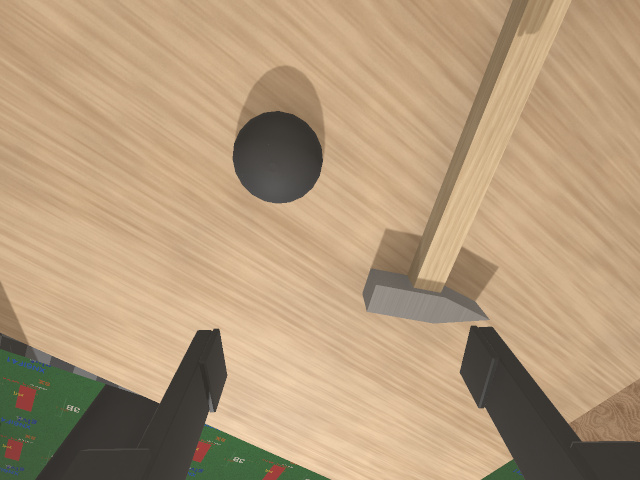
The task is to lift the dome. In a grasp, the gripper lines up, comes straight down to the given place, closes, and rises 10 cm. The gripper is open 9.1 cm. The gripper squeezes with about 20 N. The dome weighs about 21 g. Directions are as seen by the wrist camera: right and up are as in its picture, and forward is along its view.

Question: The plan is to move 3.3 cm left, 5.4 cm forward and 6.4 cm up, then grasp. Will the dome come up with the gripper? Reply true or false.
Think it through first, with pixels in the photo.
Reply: Open fingertips: [194, 200] and [359, 199]
Their height above the table: 1.7 cm
Way in: clear.
The fingers overlap it by 0.8 cm from their tips.
They meet a corner or a slope.
That's too steep for friction to hold.
Answer: false
